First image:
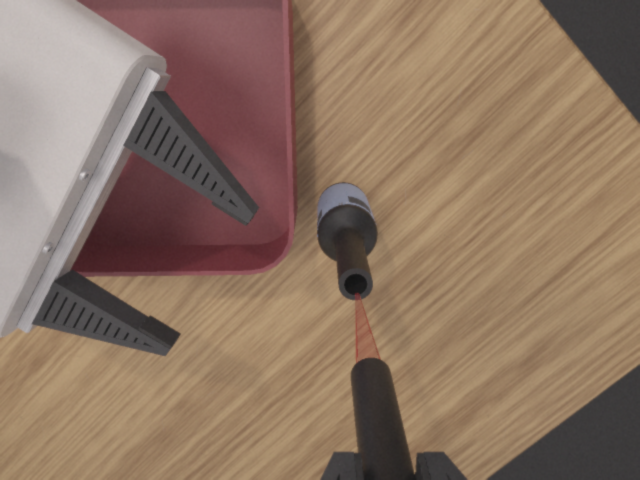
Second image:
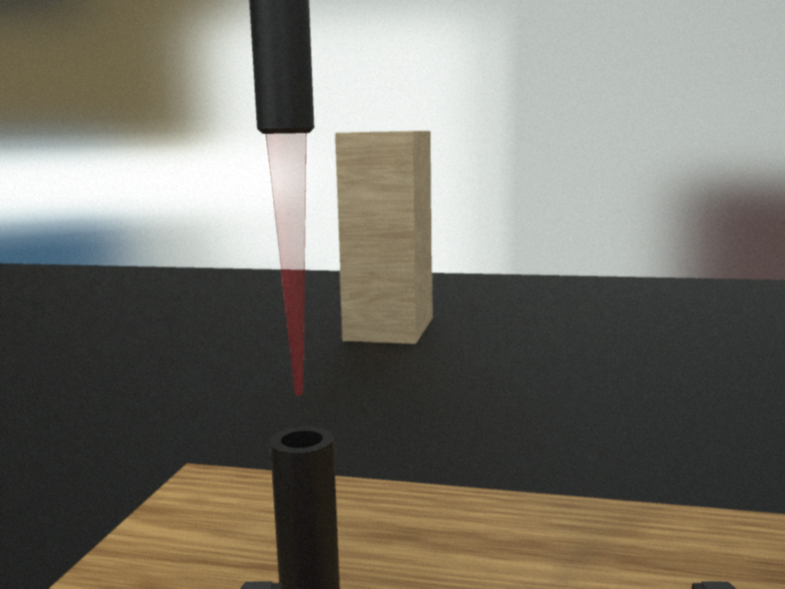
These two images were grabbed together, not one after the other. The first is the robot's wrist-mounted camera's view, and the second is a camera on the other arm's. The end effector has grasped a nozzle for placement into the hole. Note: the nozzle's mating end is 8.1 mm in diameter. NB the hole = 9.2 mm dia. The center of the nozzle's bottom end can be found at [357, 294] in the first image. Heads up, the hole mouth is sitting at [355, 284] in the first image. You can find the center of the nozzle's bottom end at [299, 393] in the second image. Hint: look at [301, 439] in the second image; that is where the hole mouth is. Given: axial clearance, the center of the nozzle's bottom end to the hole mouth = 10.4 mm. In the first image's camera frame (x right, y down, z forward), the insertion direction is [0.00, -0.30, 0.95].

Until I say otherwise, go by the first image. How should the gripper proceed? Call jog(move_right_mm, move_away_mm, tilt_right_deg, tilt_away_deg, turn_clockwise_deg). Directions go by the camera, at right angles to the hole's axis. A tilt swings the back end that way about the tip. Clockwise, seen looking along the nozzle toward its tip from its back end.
jog(0.0, 0.1, 0, 0, 0)
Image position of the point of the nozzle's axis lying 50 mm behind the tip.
[369, 365]
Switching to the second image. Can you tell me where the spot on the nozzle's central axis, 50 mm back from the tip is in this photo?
[287, 155]
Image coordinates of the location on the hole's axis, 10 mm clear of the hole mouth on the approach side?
[299, 395]
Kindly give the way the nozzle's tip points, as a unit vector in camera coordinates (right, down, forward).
[0.02, 0.97, 0.22]
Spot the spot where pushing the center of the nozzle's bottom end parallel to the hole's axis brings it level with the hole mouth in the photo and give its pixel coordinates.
[301, 439]
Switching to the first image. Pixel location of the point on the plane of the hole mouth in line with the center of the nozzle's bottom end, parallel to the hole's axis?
[355, 284]
